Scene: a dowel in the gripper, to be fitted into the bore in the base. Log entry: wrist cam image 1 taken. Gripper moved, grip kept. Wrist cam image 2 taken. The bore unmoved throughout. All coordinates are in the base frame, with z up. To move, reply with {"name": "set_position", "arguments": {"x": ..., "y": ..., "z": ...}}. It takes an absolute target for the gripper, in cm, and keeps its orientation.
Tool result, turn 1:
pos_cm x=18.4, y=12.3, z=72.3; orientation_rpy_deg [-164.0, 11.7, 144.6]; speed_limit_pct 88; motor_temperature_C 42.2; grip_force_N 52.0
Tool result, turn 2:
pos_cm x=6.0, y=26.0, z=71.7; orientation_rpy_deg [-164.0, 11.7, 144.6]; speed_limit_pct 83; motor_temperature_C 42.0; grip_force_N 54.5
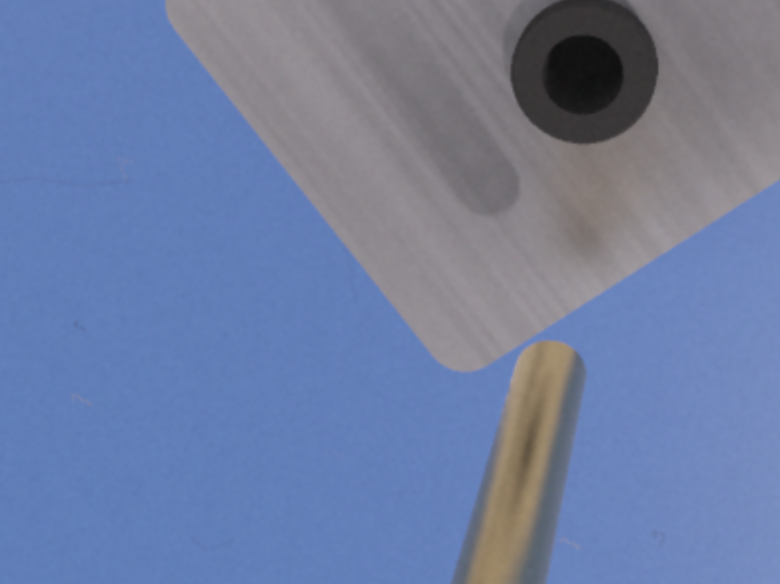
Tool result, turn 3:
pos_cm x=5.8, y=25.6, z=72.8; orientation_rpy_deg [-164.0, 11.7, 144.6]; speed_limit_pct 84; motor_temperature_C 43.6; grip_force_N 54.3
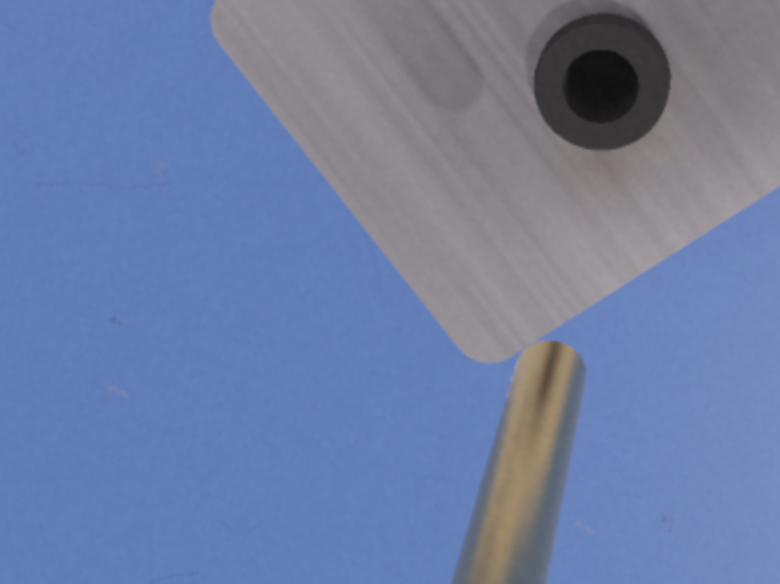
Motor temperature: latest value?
43.6 C

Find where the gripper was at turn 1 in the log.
x=18.4, y=12.3, z=72.3

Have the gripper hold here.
{"name": "set_position", "arguments": {"x": 5.8, "y": 25.6, "z": 72.8}}
